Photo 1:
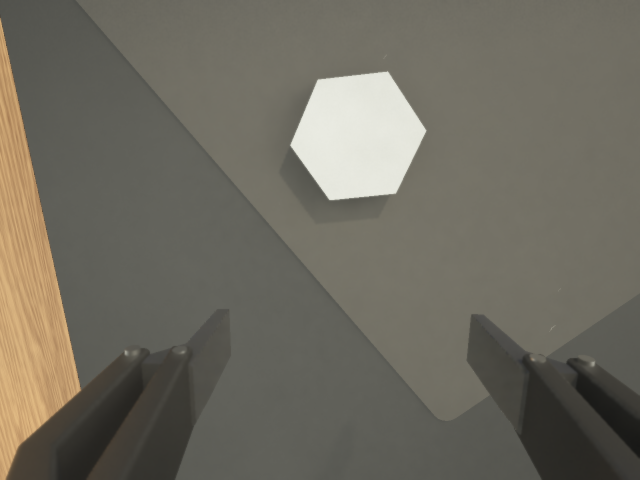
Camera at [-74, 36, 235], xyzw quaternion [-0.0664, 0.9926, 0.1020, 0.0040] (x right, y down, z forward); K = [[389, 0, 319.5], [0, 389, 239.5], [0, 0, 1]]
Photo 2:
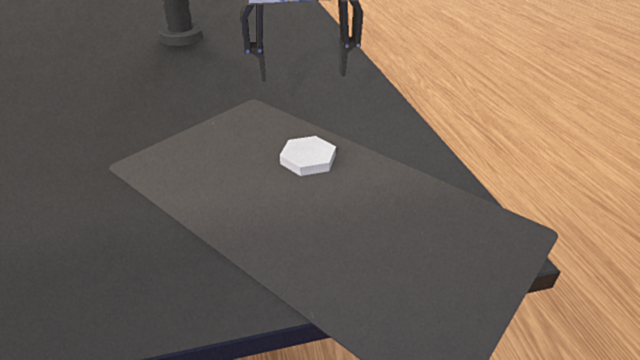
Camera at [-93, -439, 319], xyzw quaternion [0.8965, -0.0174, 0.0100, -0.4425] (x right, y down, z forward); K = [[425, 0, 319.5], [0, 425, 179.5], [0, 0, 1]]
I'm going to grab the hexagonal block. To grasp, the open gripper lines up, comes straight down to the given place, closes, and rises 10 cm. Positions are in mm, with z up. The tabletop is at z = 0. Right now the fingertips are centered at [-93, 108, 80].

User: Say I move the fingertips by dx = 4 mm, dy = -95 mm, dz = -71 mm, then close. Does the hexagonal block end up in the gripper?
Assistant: Yes.

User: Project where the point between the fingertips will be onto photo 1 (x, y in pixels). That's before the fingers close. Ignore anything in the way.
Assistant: [360, 120]

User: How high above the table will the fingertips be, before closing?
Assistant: 9 mm

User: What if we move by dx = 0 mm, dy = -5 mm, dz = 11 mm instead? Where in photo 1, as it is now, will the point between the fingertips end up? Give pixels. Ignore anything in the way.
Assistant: [352, 335]

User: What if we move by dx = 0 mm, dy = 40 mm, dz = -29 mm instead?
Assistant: [334, 381]
